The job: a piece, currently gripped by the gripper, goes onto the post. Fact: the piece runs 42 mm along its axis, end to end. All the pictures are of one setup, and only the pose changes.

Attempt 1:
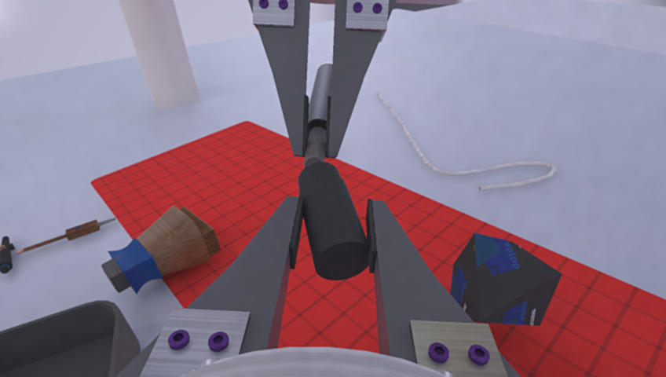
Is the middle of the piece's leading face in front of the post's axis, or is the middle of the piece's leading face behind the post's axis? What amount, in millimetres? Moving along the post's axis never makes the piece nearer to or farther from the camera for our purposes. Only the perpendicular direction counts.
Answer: 2.3 mm in front
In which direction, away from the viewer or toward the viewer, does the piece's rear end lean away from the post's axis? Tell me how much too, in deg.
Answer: 6° away
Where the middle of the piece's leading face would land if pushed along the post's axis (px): [320, 161]
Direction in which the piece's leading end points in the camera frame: [-0.21, -0.64, 0.74]

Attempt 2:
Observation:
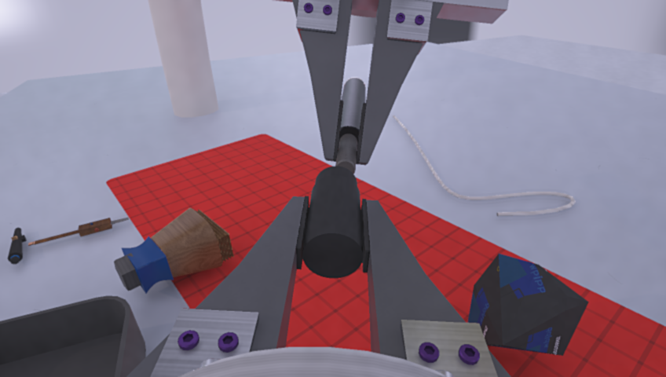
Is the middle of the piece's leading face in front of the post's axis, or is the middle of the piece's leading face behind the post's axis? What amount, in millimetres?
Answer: 0.7 mm behind
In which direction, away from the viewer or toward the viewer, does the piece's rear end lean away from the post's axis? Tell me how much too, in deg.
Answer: 3° away
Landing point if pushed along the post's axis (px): [338, 170]
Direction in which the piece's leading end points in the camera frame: [0.03, -0.54, 0.84]

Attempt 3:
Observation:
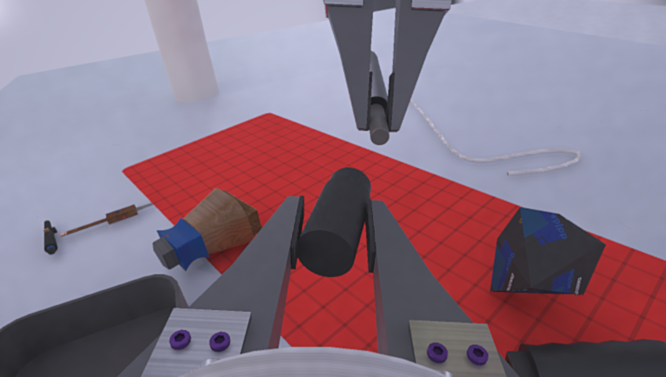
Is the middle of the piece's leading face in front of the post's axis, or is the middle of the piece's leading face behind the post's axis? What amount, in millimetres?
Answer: 5.2 mm behind
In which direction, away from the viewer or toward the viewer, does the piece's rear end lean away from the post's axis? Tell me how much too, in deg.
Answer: 3° toward
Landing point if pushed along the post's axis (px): [349, 150]
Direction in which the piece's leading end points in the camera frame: [0.22, -0.51, 0.83]

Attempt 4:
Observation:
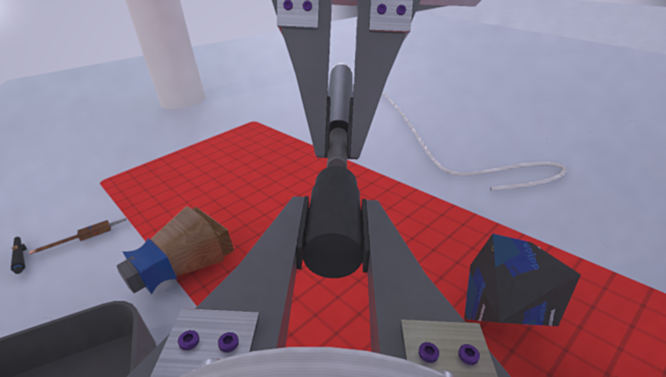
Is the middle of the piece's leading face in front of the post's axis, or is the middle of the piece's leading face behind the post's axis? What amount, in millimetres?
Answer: 0.0 mm
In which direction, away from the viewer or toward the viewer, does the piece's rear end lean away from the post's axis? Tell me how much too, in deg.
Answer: 0°
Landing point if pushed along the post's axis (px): [337, 166]
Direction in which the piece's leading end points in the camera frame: [0.03, -0.54, 0.84]

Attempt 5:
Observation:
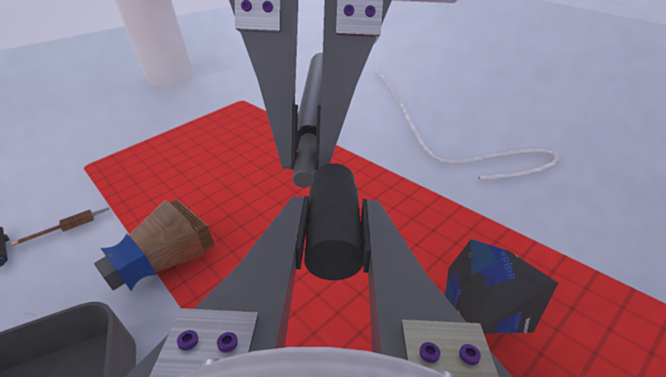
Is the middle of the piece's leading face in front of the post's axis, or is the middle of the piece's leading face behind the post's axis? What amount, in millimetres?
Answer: 4.2 mm in front
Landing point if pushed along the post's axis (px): [333, 175]
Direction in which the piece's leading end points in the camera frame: [0.00, -0.61, 0.79]

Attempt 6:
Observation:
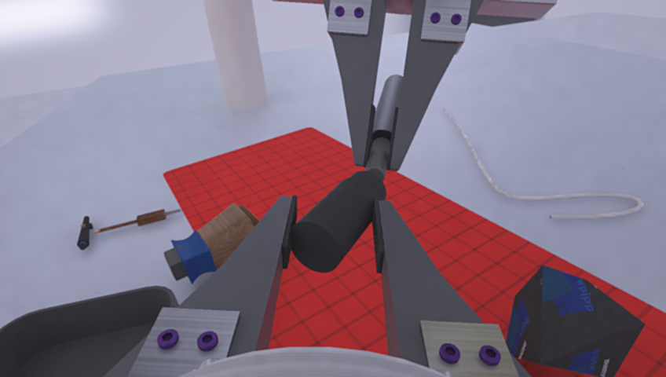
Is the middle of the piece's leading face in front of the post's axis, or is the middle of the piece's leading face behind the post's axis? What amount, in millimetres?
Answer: 0.6 mm behind
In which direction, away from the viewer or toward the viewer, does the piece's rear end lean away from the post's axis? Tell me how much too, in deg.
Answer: 0°
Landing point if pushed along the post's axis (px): [370, 176]
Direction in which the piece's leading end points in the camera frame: [0.46, -0.42, 0.78]

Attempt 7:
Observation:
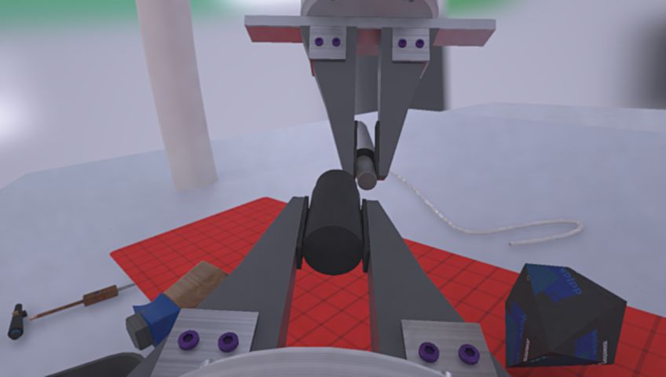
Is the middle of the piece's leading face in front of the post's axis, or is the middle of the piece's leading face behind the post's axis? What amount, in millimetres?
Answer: 2.6 mm in front
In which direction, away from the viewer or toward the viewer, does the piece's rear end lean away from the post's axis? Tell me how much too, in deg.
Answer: 10° away
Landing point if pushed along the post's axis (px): [337, 177]
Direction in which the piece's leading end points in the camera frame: [0.03, -0.46, 0.89]

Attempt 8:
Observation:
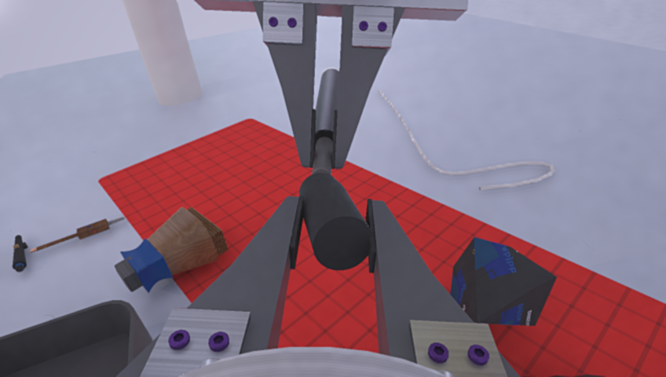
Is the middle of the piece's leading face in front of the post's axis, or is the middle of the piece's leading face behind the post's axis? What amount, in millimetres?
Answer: 4.9 mm in front
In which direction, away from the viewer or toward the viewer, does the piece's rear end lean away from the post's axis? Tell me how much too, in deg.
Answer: 14° toward
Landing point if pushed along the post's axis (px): [322, 167]
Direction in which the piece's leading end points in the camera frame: [-0.20, -0.36, 0.91]
